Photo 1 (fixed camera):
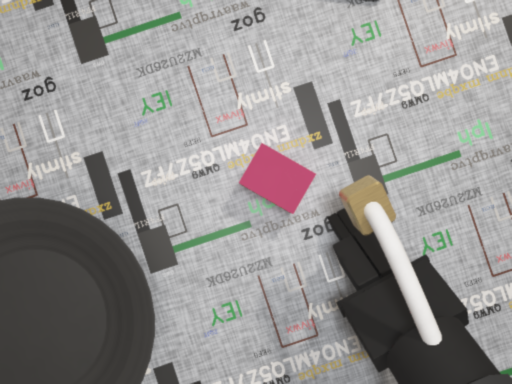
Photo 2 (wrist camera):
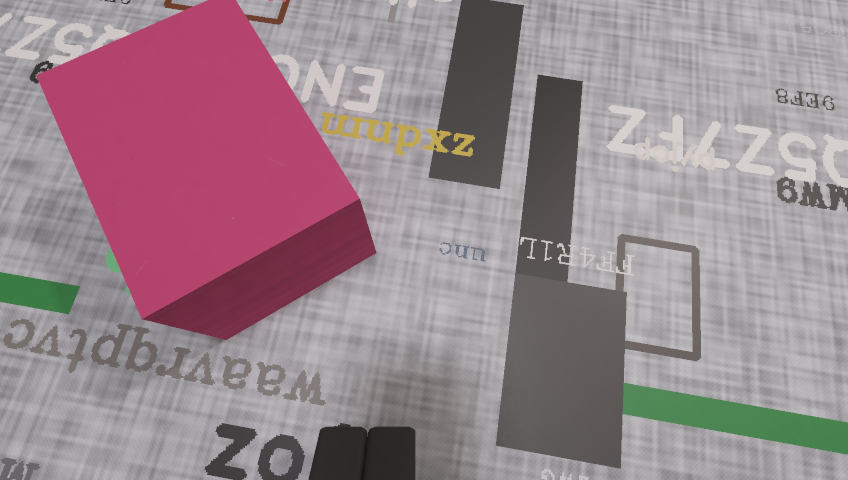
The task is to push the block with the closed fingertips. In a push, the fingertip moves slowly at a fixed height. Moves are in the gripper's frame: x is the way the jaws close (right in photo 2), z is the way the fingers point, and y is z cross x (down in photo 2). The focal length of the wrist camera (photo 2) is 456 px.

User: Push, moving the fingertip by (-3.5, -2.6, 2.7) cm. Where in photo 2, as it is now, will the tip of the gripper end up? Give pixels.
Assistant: (227, 279)

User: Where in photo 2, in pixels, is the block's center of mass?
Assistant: (228, 175)

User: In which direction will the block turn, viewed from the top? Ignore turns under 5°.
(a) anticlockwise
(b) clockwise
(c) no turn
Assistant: b
